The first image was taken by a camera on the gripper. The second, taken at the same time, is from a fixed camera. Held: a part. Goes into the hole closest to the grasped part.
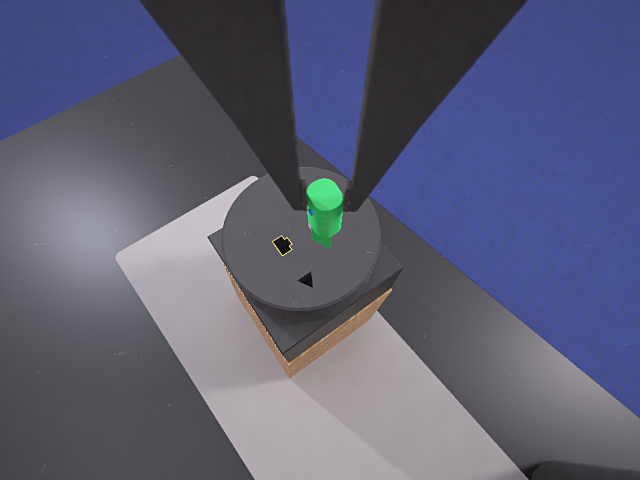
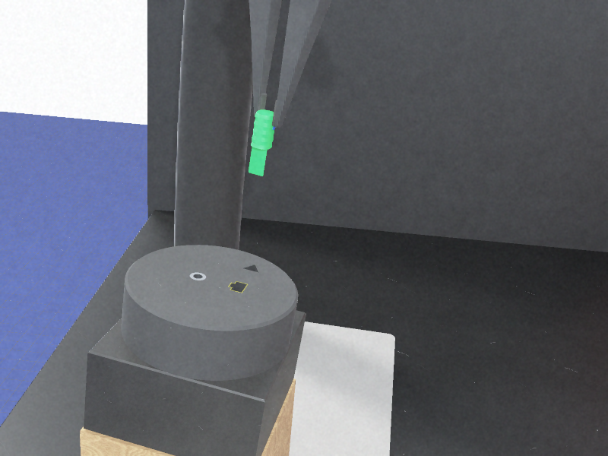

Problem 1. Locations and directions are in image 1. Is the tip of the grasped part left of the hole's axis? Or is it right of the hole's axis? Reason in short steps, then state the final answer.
Tip at (324, 239), hole at (307, 279)
Gap along the axis ≈ 63.3 mm
Pushed straight in, it lands at (322, 281)
Its miss has a component of 15.8 px right
Scale that way ≈ 1.58 px/mm
Offset = 15.8 / 1.58 = 10.0 mm
Final answer: Right
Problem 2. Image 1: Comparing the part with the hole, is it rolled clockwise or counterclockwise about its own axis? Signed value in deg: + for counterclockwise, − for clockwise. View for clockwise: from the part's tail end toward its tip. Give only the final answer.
-6
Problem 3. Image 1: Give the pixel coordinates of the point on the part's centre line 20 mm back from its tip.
(324, 219)
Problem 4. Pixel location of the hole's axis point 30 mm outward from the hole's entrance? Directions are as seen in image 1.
(305, 263)
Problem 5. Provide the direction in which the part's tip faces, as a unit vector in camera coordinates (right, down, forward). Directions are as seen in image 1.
[0.00, 0.41, 0.91]
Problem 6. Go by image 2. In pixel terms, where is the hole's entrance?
(252, 268)
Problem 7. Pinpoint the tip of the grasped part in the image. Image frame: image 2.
(257, 173)
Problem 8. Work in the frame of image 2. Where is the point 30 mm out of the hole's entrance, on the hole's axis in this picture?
(258, 227)
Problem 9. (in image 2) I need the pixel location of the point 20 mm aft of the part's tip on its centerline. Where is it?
(261, 143)
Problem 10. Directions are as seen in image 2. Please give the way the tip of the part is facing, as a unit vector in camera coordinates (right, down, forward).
[-0.17, 0.91, 0.39]
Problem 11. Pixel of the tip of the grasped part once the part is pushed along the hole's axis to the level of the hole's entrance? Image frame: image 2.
(244, 261)
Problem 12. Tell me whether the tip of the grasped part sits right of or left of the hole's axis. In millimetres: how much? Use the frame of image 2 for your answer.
5.9 mm left
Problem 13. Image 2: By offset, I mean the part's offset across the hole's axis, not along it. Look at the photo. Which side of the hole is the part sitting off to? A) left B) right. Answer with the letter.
A
